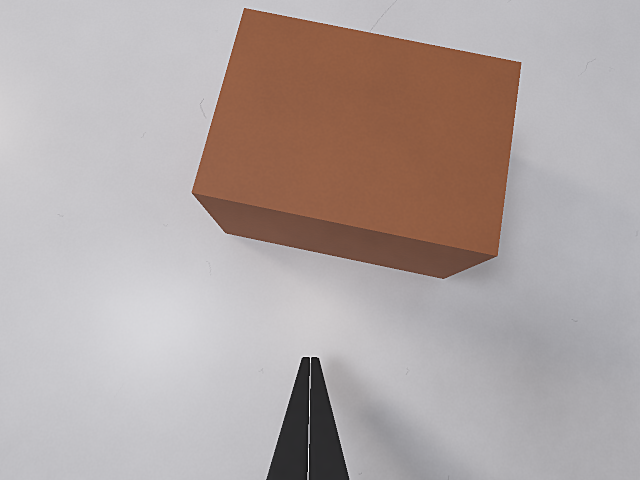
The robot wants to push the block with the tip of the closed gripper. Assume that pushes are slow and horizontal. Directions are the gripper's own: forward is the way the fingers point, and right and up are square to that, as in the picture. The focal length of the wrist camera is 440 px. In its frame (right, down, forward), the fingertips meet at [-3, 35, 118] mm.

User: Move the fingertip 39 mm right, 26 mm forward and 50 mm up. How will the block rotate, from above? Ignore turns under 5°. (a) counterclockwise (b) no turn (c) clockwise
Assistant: a

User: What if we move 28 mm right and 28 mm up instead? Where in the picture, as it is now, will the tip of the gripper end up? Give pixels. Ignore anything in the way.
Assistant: [425, 271]

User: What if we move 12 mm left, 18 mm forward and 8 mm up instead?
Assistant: [270, 313]
